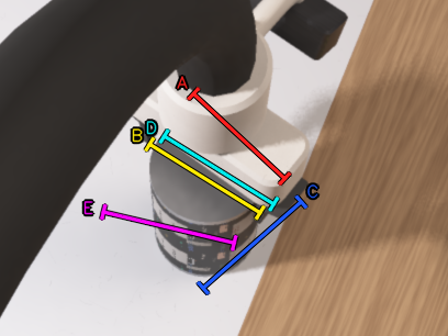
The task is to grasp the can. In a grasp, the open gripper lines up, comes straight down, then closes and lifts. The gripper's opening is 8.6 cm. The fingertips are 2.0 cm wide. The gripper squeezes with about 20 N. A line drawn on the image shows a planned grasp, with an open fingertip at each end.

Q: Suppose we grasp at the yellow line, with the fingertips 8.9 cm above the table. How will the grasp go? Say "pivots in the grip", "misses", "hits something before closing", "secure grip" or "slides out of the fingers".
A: secure grip
